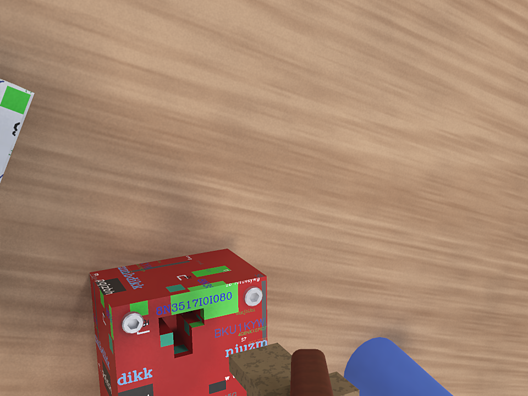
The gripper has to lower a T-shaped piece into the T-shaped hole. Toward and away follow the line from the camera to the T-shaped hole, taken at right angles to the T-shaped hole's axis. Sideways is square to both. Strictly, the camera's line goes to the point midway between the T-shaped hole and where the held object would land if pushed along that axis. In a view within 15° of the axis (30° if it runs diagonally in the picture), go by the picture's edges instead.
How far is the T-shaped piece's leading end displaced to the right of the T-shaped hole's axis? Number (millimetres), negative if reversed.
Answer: 7.5

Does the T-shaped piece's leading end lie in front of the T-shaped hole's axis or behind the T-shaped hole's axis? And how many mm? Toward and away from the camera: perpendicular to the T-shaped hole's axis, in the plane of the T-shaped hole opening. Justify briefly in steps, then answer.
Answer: Leading end at (254, 373), T-shaped hole at (182, 334)
Gap along the axis ≈ 41.7 mm
Pushed straight in, it lands at (193, 308)
Its miss has a component of 12.4 px toward the viewer
Scale that way ≈ 2.81 px/mm
Offset = 12.4 / 2.81 = 4.4 mm
Final answer: 4.4 mm in front

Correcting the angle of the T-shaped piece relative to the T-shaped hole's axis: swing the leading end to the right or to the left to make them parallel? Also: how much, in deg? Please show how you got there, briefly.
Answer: Leading end at (254, 373)
10 mm back along its center line: (272, 392)
If it were straight, that would be at (274, 394)
The difference has a component of 0.2 px to the left
At about 4.54 px/mm, that's 0.2 / 4.54 = 0.0 mm
Its rear end leans asin(0.0 / 10) = 0° that way
Final answer: 0 degrees
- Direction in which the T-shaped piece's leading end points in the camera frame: [-0.43, -0.17, 0.88]
